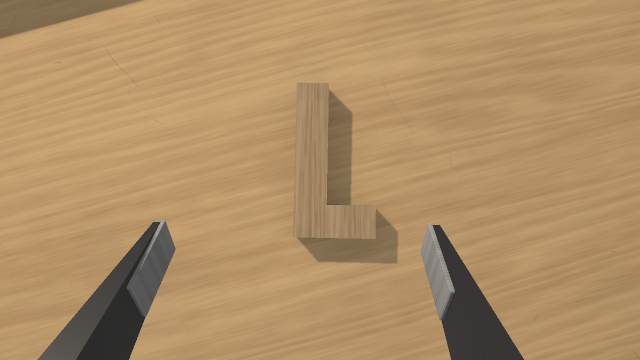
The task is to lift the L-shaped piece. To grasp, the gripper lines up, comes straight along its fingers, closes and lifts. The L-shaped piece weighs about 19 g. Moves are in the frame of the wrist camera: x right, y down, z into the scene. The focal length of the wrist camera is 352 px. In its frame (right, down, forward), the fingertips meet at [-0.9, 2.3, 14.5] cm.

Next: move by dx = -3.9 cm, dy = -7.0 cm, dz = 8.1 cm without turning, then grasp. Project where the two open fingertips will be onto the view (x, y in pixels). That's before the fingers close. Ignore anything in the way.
[163, 105] and [325, 107]

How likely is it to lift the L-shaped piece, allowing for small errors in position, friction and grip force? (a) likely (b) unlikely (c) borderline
b
